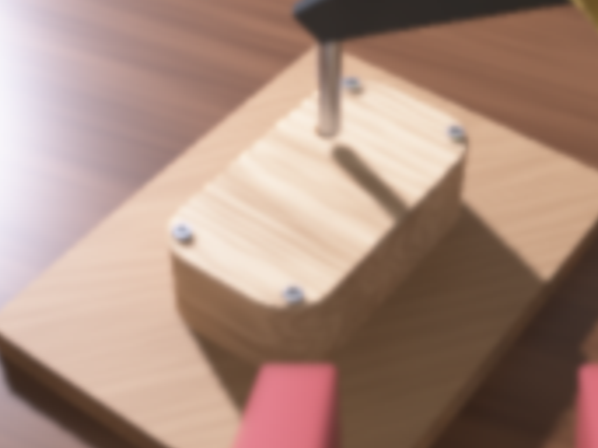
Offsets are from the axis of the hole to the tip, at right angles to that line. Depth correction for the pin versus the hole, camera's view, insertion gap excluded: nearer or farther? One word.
farther

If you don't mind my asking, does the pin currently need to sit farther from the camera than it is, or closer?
farther

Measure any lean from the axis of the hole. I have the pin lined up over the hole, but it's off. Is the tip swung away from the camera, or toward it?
Toward the camera.

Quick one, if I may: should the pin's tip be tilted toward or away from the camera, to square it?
Away

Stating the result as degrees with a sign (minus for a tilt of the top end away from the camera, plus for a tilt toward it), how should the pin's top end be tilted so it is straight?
+12°
